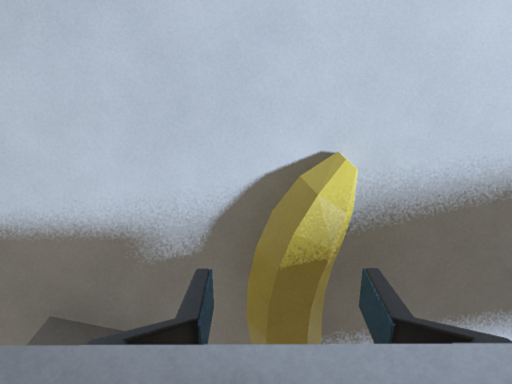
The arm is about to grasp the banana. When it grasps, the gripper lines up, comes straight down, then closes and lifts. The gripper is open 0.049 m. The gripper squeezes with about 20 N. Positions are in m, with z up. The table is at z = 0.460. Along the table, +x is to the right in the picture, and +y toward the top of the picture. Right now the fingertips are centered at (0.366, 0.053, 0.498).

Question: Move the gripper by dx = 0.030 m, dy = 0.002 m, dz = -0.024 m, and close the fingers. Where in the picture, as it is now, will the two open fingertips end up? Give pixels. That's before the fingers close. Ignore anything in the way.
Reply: (296, 248) and (421, 248)

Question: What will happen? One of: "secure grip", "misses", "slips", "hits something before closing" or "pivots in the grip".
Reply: hits something before closing
